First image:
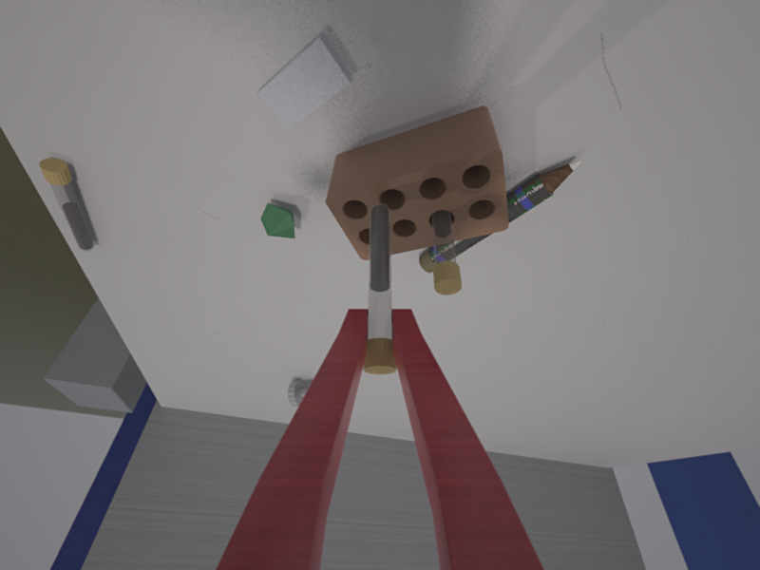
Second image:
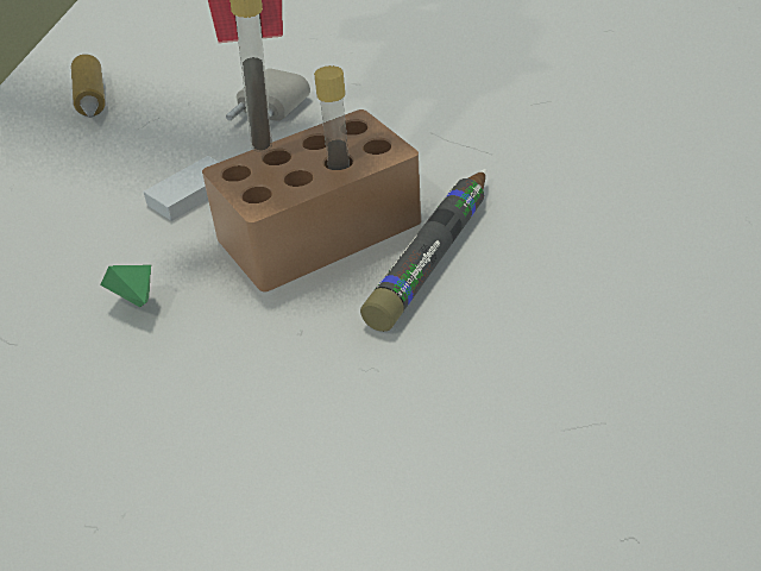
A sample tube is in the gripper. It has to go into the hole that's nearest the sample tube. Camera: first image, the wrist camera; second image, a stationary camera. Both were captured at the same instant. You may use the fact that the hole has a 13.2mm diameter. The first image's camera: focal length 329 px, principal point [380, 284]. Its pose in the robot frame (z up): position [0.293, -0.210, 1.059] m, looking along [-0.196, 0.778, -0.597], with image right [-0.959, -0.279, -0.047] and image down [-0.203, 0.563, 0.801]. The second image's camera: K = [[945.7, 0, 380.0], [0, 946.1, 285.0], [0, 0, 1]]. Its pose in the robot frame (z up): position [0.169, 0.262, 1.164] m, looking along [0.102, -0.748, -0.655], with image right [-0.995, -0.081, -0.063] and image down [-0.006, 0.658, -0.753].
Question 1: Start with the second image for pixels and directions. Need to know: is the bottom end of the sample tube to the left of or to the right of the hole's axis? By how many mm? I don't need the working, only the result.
left, 6 mm
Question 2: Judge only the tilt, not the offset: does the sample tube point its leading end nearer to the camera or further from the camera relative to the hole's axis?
further
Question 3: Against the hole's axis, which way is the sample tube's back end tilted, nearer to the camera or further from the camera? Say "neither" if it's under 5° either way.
nearer
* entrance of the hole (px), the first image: [392, 200]
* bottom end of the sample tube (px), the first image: [379, 209]
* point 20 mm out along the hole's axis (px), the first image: [391, 227]
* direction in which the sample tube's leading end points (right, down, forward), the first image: [0.00, -0.87, 0.50]
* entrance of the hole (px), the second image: [276, 156]
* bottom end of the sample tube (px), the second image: [261, 146]
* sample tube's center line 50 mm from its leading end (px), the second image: [251, 53]
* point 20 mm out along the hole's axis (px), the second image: [270, 119]
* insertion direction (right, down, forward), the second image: [0.06, 0.75, 0.66]
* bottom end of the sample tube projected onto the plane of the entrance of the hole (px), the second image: [263, 159]
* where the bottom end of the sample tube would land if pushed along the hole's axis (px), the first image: [380, 200]
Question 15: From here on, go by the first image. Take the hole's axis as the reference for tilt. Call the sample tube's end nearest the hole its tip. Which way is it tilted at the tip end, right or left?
left
